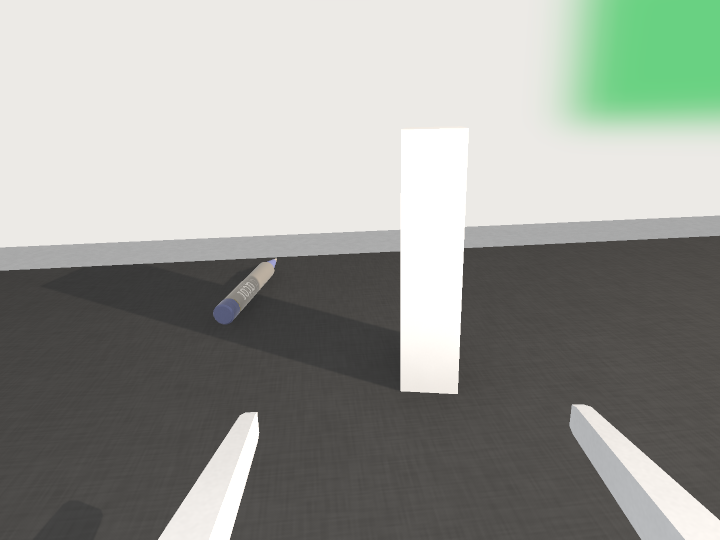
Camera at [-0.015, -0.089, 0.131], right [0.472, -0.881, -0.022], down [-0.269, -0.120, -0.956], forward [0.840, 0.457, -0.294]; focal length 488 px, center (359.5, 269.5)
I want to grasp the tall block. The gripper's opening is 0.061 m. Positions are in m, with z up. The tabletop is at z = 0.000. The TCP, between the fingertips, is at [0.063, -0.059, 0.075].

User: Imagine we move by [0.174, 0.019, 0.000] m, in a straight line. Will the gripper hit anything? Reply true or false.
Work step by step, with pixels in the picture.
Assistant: Path of the gripper's tip: [414, 418] to [508, 230]
Height above the table: 0.075 m to 0.075 m
After 0.144 m, a finger hits the tall block at [433, 252].
Answer: true

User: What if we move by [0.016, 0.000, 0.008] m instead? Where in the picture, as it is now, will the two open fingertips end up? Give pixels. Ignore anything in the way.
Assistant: [302, 353] and [582, 346]

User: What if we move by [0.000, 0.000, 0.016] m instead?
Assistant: [251, 347] and [579, 340]
